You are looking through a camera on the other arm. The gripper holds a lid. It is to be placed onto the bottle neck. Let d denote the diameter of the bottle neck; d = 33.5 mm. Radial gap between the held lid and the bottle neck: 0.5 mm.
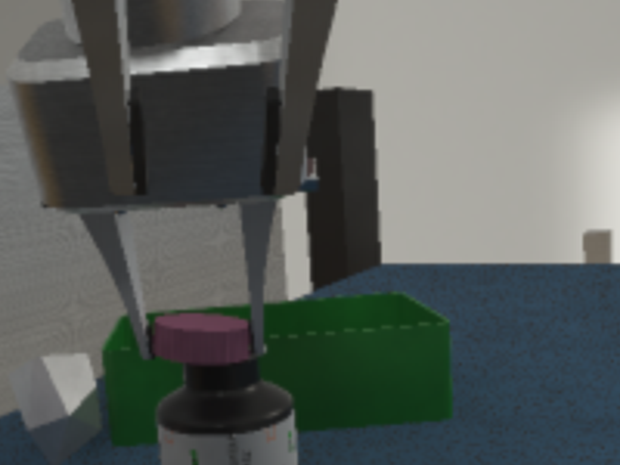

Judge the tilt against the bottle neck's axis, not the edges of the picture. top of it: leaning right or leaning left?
right
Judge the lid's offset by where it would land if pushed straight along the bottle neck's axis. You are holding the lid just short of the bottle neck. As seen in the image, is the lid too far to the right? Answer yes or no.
No
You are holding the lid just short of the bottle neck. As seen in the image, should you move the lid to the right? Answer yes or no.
Yes
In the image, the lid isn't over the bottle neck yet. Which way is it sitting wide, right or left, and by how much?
Left, 7.8 mm
